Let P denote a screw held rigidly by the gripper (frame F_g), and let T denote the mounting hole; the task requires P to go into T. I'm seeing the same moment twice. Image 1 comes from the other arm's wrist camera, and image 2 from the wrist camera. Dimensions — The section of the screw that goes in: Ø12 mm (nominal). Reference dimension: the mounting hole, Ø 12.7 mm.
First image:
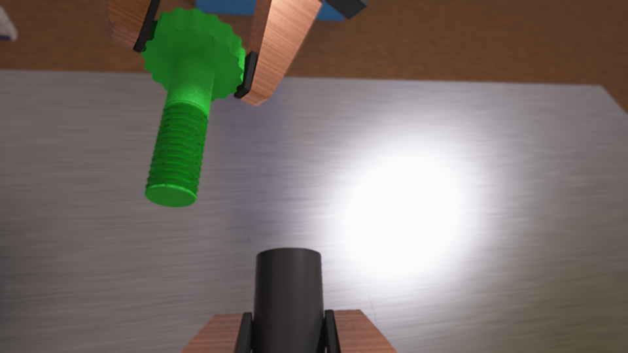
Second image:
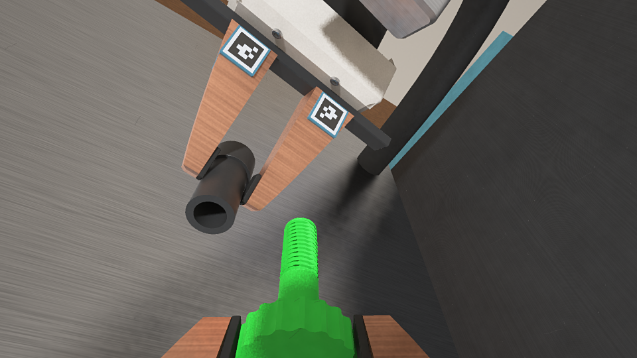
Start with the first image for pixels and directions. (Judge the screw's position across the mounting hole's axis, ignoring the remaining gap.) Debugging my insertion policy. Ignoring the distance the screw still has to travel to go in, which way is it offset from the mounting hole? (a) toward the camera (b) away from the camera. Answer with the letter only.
a
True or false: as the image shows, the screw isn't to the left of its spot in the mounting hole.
False
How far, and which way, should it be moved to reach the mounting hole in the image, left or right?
31 mm right
